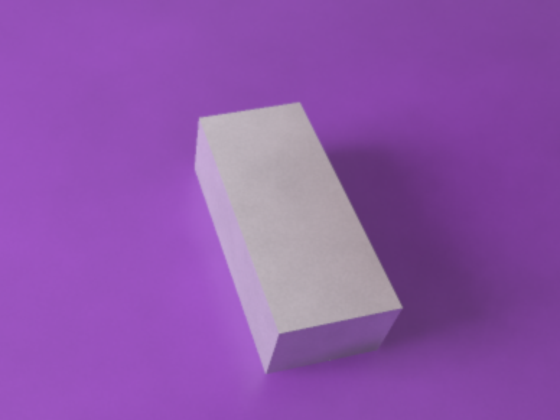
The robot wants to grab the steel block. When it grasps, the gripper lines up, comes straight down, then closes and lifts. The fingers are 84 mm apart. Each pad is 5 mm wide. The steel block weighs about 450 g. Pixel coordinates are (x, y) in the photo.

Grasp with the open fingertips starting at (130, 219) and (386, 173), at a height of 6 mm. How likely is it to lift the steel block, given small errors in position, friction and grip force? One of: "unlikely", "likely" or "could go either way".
likely
